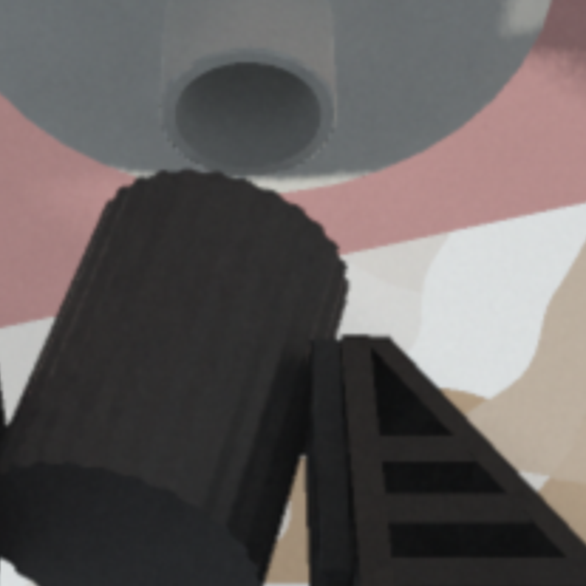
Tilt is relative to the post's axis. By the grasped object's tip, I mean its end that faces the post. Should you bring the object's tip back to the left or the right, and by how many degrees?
The left, 15°

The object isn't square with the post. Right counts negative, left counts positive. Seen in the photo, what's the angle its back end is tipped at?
15°

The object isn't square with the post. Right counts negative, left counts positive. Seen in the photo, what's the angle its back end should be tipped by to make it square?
-15°

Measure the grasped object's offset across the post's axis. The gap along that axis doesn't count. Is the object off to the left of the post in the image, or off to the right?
It's off to the left.

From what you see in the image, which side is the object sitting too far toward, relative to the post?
The left

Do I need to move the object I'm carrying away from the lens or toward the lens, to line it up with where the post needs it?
I need to move it toward the lens.

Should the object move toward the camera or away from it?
toward

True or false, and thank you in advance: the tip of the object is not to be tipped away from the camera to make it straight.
False

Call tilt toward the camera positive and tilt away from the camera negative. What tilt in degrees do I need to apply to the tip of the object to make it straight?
-2°
